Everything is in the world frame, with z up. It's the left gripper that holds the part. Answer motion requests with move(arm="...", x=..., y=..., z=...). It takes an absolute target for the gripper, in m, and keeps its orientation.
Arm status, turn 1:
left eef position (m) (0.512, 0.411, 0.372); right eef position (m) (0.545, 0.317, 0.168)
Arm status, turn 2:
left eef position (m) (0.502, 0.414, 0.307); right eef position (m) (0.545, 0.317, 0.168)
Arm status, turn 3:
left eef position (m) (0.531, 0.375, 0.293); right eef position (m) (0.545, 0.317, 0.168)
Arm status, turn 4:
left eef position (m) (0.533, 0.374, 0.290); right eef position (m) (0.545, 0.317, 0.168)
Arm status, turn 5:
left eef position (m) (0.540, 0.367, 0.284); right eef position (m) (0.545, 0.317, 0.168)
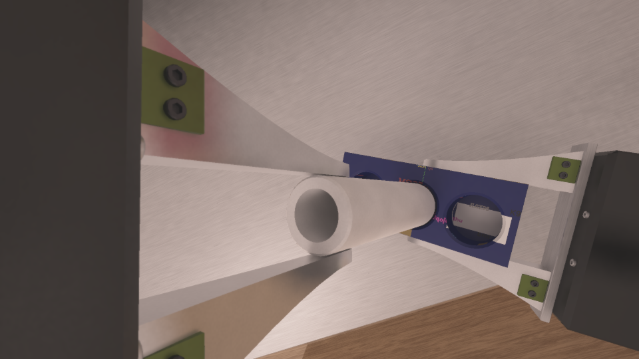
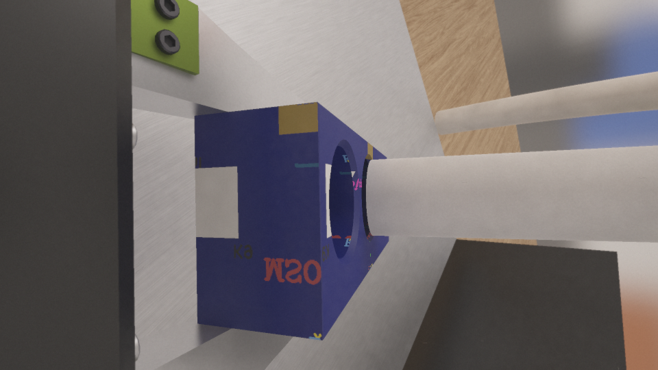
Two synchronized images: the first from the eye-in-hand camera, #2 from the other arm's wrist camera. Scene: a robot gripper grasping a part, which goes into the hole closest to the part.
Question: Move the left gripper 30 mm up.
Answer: move(arm="left", x=0.540, y=0.367, z=0.314)
